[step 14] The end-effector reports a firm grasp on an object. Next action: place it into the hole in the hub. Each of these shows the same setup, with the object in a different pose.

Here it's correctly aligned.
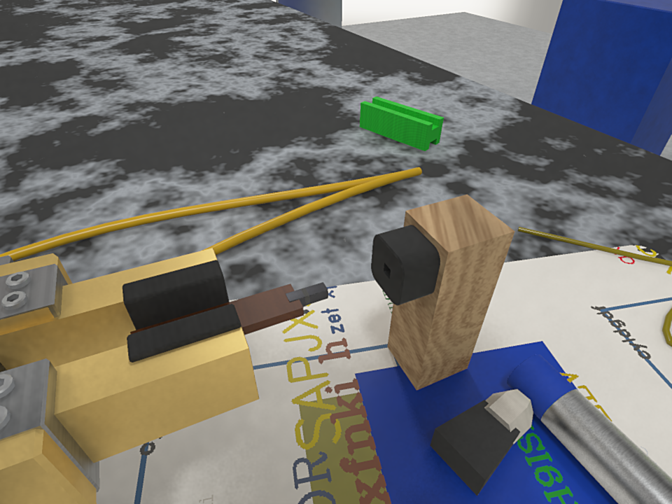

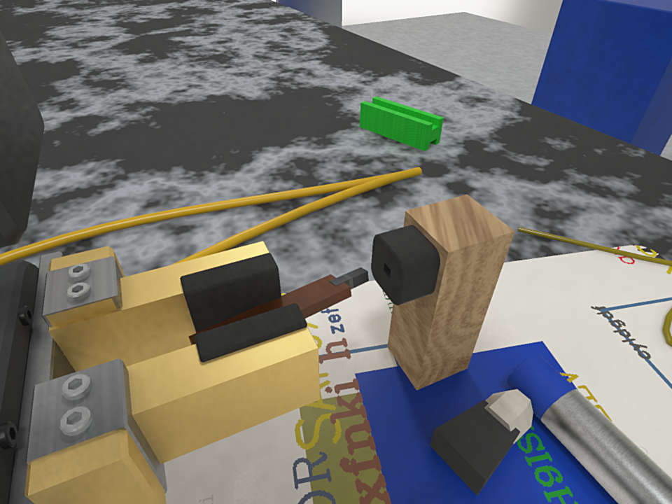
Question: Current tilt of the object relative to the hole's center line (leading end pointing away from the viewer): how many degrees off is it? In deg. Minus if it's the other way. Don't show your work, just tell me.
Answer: 8
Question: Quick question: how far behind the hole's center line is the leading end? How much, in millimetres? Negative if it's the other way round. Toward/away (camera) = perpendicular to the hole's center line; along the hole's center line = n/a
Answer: 0.4
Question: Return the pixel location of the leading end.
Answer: [364, 274]
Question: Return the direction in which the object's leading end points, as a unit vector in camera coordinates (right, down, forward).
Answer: [0.82, -0.34, 0.46]

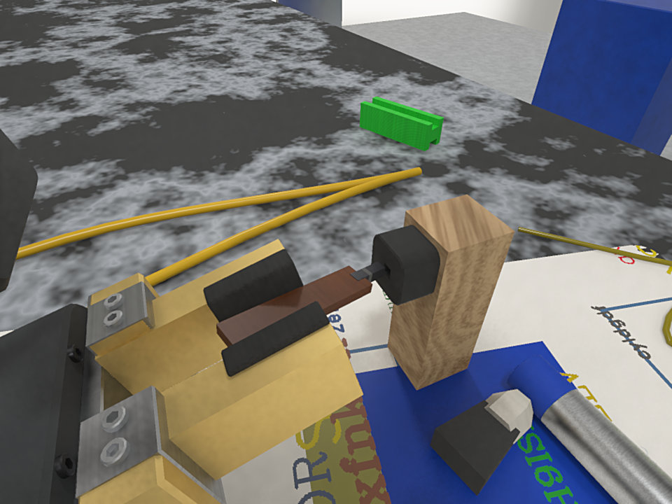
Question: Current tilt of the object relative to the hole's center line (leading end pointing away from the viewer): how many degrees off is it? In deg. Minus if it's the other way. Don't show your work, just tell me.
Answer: 17
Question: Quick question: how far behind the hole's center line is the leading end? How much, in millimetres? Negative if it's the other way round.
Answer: 1.1
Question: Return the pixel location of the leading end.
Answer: [380, 268]
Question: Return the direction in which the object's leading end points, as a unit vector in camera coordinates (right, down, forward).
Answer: [0.75, -0.30, 0.59]

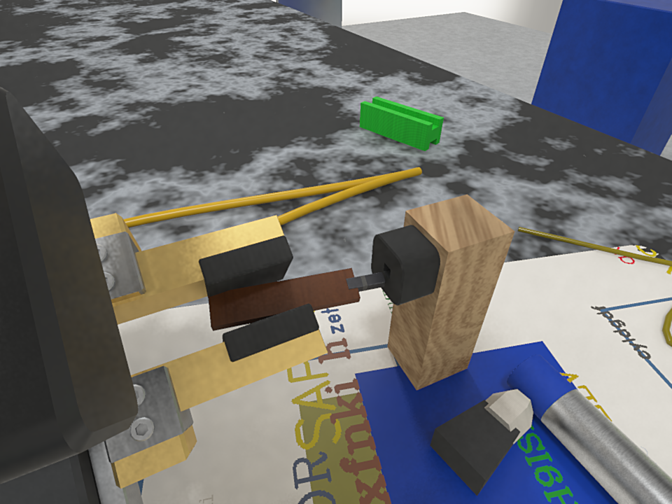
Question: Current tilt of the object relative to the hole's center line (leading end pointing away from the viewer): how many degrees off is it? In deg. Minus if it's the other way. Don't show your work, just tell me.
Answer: -8
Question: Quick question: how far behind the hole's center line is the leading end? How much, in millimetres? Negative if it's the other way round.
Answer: 2.1
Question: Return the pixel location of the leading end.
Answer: [382, 279]
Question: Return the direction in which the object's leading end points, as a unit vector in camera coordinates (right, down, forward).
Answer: [0.97, -0.17, 0.18]

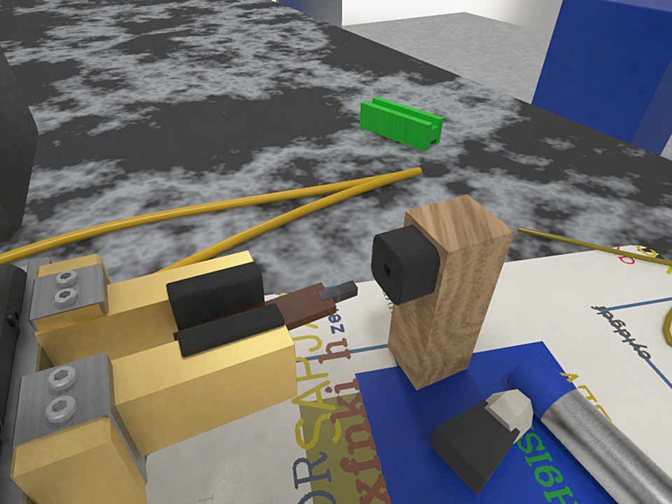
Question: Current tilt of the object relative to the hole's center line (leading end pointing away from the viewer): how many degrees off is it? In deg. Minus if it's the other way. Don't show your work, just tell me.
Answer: 1
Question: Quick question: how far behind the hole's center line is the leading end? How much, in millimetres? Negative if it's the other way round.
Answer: 2.2
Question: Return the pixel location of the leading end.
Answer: [355, 287]
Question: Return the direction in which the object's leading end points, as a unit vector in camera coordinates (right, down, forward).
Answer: [0.89, -0.29, 0.35]

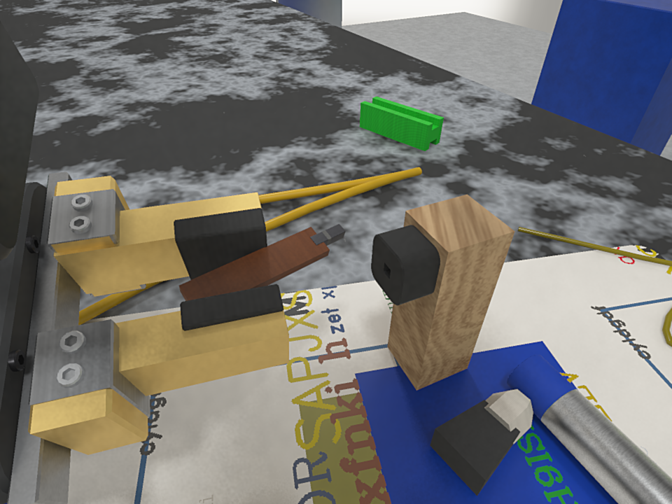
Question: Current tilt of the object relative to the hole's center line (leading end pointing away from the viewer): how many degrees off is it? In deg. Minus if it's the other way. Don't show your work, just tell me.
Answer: 10
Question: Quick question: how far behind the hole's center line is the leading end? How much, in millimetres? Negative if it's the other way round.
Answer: 11.6
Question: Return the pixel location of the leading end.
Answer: [341, 230]
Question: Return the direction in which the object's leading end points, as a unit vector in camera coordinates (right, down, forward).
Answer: [0.78, -0.39, 0.48]

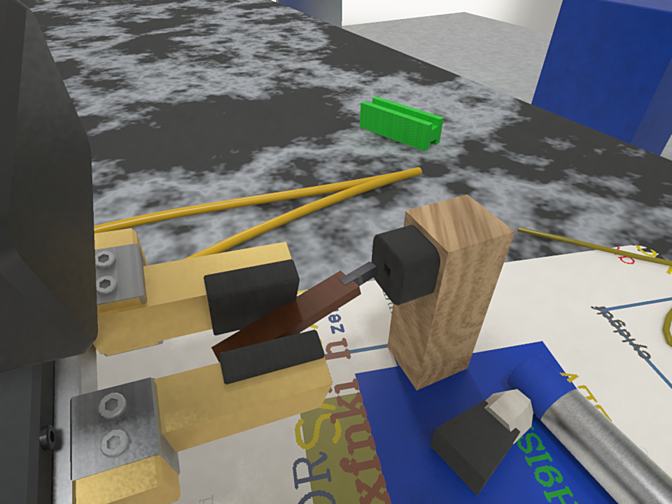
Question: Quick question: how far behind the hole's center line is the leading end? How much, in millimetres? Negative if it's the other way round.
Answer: 1.6
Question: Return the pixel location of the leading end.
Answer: [373, 267]
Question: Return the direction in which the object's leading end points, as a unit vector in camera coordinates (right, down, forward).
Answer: [0.82, -0.47, 0.33]

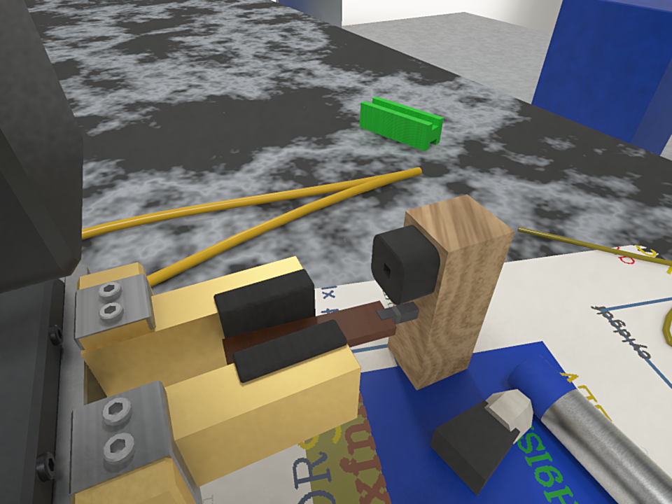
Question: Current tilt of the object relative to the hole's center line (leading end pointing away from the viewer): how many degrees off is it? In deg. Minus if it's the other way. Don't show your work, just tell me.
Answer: 0
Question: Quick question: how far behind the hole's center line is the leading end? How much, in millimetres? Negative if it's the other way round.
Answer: -10.9
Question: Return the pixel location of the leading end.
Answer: [415, 309]
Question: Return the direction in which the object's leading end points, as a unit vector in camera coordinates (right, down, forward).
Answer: [0.93, -0.18, 0.32]
